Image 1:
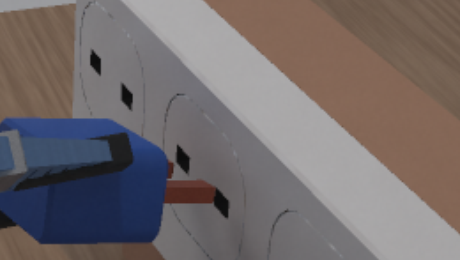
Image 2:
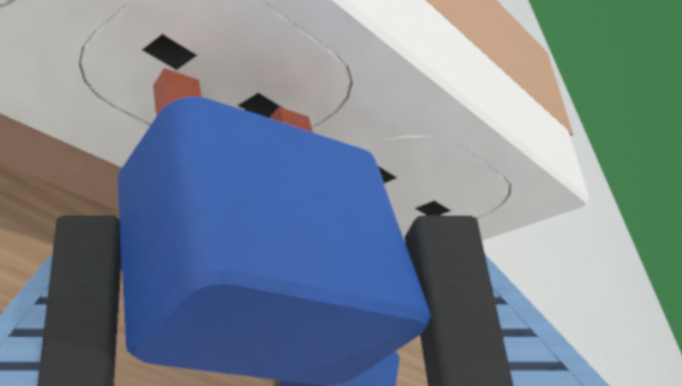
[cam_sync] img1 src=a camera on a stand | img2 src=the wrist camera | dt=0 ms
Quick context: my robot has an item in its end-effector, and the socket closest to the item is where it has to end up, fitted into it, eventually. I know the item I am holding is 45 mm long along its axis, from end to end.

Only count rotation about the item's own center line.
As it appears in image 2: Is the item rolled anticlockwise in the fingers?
no
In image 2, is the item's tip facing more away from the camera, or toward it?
away
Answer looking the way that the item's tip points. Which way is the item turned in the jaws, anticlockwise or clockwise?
clockwise
